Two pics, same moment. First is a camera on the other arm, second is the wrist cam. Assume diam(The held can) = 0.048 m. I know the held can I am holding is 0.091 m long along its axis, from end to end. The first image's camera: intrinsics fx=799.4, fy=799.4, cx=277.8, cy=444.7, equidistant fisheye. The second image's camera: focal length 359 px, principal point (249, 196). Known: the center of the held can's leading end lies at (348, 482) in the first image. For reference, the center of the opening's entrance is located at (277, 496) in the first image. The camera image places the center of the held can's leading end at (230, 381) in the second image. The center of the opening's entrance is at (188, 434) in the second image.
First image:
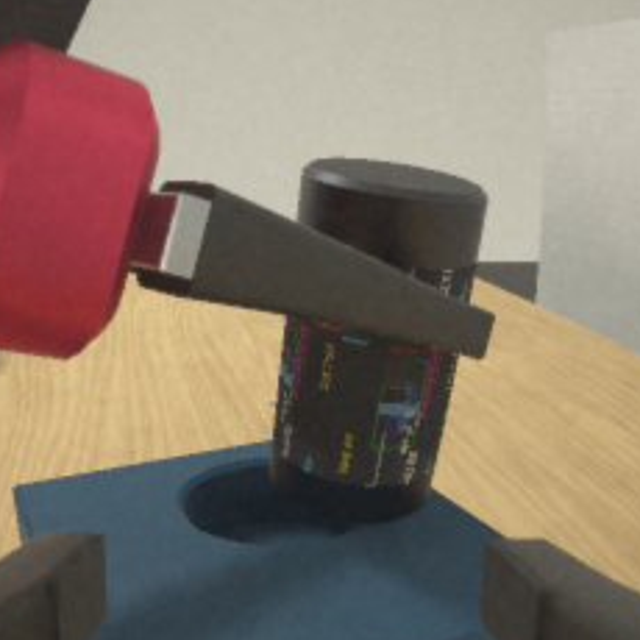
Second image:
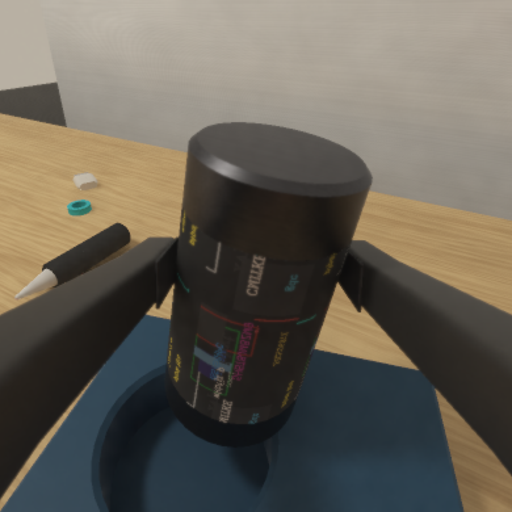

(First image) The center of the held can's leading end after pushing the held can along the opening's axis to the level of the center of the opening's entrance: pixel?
(348, 496)
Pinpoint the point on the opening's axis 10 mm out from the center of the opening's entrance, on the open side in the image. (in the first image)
(276, 465)
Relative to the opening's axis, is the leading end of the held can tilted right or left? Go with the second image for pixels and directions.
Left
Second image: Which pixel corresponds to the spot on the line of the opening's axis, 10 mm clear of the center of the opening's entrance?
(186, 415)
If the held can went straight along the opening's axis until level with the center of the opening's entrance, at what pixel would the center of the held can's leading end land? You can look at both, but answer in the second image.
(231, 389)
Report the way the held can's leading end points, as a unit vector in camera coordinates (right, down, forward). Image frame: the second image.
[-0.17, 0.89, 0.43]
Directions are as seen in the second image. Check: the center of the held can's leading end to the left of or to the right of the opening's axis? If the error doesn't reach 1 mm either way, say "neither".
Right
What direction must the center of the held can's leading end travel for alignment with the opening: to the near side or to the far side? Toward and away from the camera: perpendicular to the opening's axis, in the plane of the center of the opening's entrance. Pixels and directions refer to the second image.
Near side
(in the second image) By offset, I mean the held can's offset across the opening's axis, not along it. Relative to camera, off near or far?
Far
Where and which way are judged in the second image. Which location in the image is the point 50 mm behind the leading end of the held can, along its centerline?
(254, 273)
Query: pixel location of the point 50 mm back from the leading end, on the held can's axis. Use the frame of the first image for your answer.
(374, 323)
